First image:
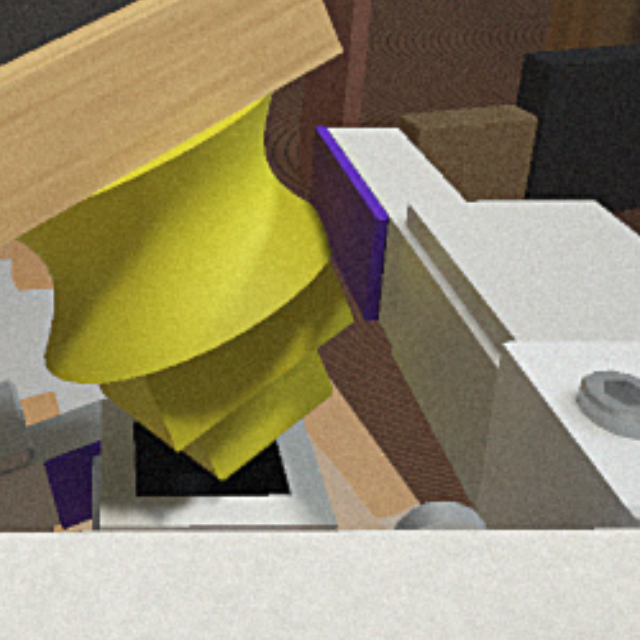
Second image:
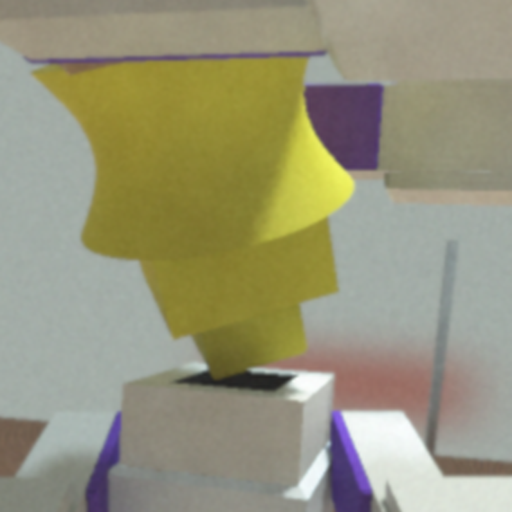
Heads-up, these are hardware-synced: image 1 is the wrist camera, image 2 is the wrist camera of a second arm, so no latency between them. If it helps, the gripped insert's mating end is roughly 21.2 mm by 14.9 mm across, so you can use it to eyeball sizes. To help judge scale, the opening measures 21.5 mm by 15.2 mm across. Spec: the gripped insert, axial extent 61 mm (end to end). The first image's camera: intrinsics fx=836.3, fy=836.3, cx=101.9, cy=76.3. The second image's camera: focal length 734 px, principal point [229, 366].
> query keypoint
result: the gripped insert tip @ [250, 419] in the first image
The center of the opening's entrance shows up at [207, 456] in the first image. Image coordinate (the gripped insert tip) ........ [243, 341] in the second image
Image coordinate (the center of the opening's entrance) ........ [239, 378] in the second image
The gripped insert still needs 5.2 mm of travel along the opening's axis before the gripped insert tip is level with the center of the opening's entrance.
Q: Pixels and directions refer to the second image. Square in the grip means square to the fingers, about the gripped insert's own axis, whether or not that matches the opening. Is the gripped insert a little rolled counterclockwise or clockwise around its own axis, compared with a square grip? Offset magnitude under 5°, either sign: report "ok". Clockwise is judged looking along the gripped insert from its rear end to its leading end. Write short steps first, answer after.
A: Across its leading end, its midline runs from [201, 353] to [284, 329]
Square in the fingers, that would run from [201, 345] to [286, 337]
So it's rolled about 26° counterclockwise
=> counterclockwise

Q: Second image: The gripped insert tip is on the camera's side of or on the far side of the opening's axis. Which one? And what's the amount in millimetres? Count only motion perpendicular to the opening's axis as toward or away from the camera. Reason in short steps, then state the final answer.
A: The second image: leading end at [243, 341], opening at [239, 378]
The first image: leading end at [250, 419], opening at [207, 456]
Let g be the gap along the axis, d the offset away from the second image's camera, and s the offset to the right in the second image
s ≈ 0.2 mm
In the second image it looks 6.0 mm out along the axis: 0.99 g + 0.13 d = 6.0
In the first image it looks 6.0 mm across the axis (right is positive): 0.93 d + 0.37 s = 6.0
Solving: g = 5.2 mm, d = 6.4 mm
=> 6.4 mm to the far side

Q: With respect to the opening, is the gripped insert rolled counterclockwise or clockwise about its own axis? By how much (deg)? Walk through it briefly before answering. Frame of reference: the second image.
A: Across its leading end, its midline runs from [201, 353] to [284, 329]
Matched to the opening, that would run from [201, 344] to [286, 337]
So it's rolled about 28° counterclockwise
=> 28° counterclockwise

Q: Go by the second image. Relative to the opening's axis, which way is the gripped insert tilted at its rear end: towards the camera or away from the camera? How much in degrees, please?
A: 21° towards

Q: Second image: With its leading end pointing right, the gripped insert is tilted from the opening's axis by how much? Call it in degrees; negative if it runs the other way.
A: 14

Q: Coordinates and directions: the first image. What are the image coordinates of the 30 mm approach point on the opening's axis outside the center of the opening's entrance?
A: [213, 274]

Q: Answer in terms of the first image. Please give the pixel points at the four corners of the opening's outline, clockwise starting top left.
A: [132, 420], [271, 419], [292, 495], [136, 496]

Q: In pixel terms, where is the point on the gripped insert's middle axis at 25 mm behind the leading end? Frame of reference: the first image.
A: [183, 269]

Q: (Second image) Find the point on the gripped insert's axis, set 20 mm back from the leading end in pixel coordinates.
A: [217, 221]

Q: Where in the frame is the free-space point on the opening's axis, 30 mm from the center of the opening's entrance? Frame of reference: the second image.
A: [250, 177]

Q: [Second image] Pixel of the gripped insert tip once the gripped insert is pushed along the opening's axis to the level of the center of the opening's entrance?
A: [241, 373]

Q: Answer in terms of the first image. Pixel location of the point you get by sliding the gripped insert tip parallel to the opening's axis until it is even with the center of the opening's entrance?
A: [249, 449]

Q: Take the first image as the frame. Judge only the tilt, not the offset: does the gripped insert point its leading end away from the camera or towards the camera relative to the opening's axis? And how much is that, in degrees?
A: 5° towards

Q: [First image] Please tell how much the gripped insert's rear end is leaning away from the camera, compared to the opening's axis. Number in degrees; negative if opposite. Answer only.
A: 5

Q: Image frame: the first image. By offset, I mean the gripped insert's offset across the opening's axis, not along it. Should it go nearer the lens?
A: Yes
